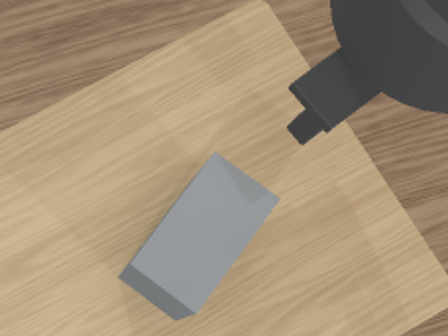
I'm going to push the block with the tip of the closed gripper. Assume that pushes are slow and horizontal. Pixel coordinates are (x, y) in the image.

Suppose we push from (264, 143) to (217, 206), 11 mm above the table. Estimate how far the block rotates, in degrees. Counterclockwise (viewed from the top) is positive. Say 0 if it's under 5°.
0
